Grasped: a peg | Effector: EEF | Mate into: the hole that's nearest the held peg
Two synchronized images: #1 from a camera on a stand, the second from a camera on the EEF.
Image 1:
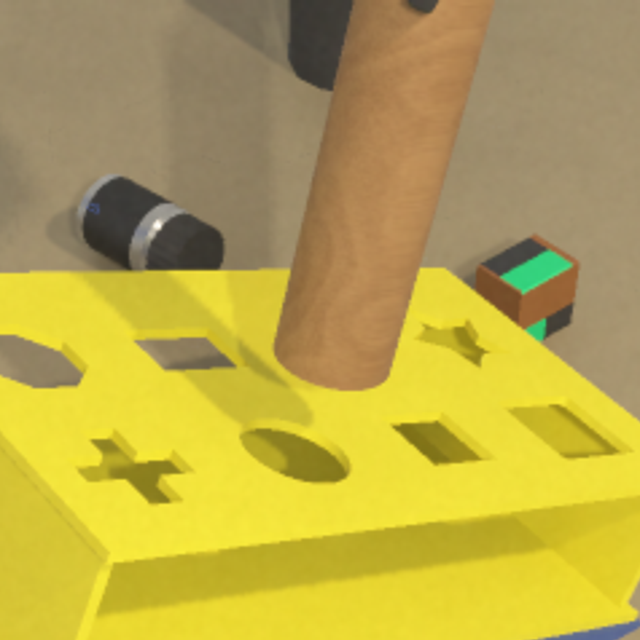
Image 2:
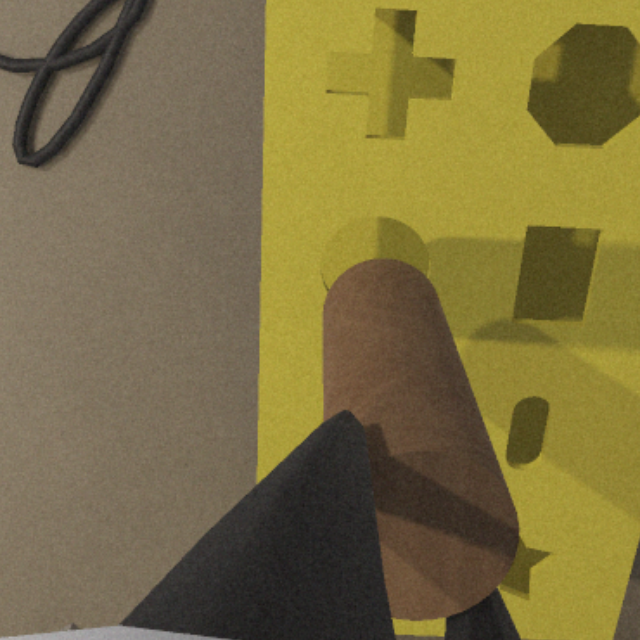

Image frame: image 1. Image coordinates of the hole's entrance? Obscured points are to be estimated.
(295, 450)
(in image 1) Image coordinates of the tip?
(331, 358)
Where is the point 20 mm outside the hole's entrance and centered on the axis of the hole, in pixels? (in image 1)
(324, 376)
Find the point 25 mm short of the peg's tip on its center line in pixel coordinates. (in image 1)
(357, 259)
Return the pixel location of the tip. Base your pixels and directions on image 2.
(381, 315)
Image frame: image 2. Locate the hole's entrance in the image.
(375, 268)
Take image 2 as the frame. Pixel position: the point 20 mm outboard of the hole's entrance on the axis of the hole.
(378, 303)
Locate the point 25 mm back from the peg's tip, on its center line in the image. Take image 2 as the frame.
(388, 354)
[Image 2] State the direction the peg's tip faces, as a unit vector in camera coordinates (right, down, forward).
[-0.03, -0.37, 0.93]
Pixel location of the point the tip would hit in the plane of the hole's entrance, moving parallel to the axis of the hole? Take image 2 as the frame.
(378, 271)
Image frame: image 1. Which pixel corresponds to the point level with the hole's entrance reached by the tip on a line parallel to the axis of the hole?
(296, 448)
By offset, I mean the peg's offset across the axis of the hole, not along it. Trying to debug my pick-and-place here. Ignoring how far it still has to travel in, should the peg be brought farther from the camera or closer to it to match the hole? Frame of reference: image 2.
Closer
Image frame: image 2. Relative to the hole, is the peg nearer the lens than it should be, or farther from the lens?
Farther
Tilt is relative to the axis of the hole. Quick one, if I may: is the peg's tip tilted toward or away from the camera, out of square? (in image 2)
Away
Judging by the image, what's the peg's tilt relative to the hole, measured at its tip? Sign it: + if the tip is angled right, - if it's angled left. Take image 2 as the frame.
-2°
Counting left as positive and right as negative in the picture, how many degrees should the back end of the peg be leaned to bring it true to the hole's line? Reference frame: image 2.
2°
